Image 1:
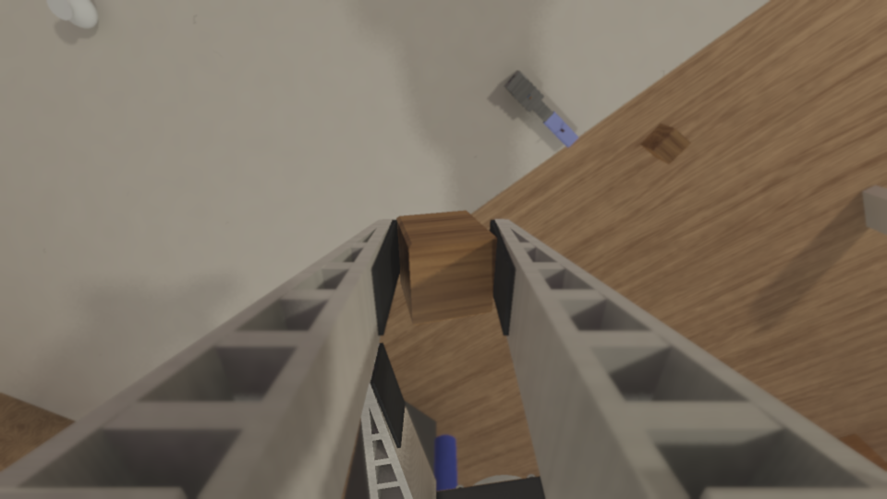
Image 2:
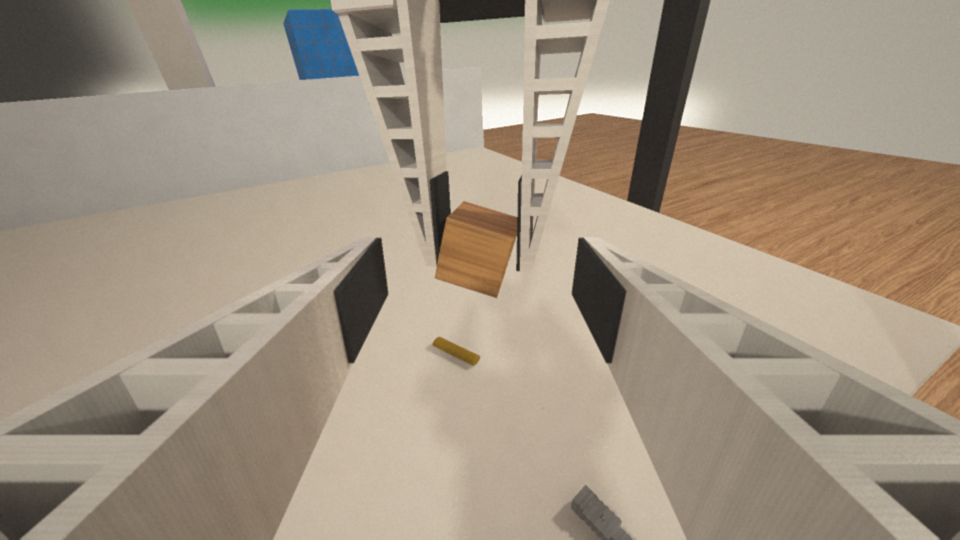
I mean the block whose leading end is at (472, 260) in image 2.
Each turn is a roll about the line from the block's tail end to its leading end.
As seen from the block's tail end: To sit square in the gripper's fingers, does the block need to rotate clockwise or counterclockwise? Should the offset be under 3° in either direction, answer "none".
Clockwise
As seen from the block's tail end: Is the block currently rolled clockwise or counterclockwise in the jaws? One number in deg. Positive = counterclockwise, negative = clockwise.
15
